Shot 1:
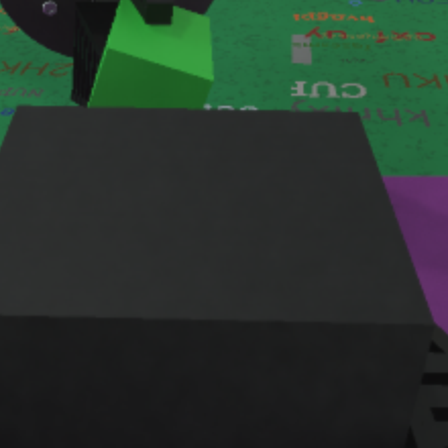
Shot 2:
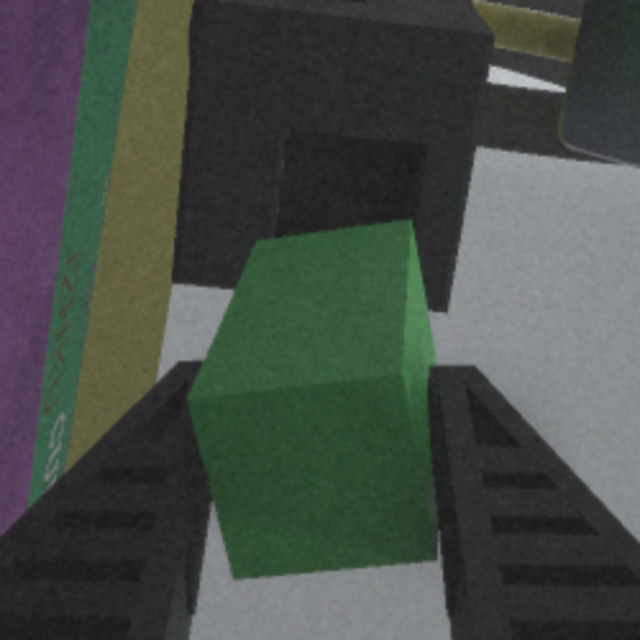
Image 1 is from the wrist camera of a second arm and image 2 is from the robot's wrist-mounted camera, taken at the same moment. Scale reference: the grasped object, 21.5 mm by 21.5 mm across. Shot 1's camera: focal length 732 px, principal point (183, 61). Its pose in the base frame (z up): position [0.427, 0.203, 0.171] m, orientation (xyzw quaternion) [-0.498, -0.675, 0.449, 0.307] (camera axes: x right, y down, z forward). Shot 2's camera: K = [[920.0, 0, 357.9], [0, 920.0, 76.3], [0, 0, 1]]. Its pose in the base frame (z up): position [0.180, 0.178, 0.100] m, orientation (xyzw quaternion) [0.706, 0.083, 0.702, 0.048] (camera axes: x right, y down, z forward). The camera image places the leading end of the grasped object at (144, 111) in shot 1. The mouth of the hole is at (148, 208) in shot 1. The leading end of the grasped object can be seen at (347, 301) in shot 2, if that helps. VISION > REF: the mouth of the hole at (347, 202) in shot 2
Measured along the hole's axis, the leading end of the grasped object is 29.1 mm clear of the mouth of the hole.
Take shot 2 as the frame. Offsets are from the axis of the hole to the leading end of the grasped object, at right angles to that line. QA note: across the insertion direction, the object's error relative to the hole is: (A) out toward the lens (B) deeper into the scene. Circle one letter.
B

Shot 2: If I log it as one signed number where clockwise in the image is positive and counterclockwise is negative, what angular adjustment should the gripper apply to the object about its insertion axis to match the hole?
18°

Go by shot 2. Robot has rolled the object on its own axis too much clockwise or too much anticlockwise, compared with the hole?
anticlockwise

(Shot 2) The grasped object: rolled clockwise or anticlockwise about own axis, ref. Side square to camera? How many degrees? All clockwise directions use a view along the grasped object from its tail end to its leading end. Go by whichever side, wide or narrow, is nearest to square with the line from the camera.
20 deg anticlockwise

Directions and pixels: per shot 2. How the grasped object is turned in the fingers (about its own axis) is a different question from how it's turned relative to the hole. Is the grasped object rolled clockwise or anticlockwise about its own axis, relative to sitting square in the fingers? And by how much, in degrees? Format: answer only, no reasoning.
12 deg anticlockwise

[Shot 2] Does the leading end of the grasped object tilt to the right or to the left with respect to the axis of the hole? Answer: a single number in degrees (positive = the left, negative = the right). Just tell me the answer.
-6
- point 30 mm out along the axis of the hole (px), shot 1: (157, 110)
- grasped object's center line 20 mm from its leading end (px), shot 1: (149, 71)
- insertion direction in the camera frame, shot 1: [-0.02, 0.48, -0.88]
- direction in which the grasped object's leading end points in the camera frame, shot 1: [-0.01, 0.39, -0.92]
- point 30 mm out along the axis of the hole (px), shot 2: (348, 287)
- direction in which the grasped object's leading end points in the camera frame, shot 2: [0.08, -0.25, 0.97]
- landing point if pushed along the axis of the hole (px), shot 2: (346, 216)
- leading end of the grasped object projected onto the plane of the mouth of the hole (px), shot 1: (133, 207)

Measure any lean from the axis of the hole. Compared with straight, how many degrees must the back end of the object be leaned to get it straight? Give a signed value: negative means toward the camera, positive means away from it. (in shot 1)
-6°

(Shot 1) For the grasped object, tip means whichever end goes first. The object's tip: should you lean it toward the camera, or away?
away
